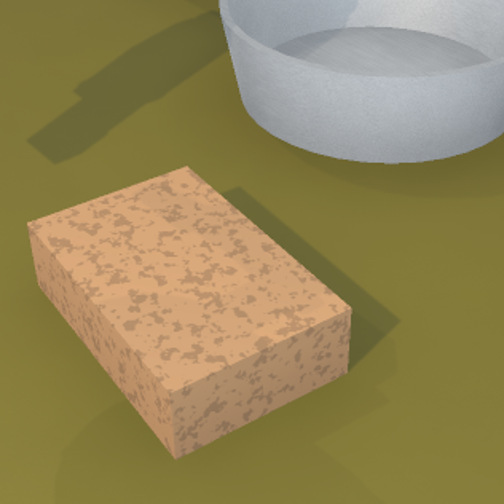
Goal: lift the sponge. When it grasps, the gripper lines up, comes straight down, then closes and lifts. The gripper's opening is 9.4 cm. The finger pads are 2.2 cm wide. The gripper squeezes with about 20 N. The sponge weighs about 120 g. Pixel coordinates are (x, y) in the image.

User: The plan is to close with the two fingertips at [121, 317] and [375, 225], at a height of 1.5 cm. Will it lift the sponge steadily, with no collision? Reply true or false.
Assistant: false
